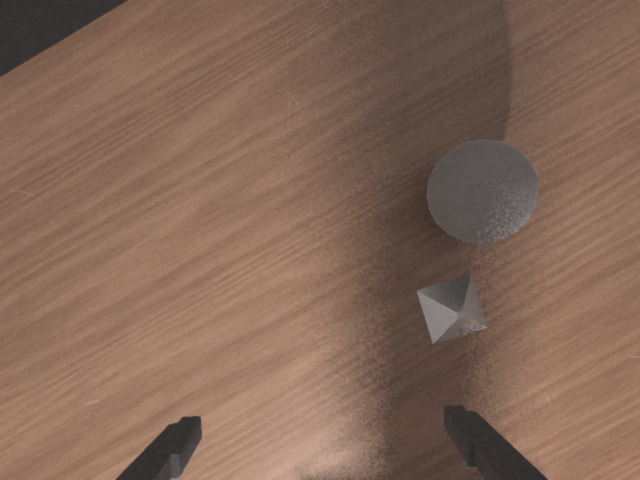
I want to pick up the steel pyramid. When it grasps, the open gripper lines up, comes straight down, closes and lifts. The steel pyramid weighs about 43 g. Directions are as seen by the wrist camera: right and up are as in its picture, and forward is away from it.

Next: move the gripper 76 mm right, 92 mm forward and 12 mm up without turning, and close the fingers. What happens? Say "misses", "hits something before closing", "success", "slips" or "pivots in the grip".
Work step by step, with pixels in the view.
Open fingertips: (395, 322) and (531, 316)
Their height above the table: 17 mm
Way in: clear.
Between the pads: nothing. They close 3 mm short of it.
Answer: misses

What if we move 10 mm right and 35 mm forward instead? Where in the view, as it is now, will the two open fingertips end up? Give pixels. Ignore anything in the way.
(253, 384) and (439, 376)
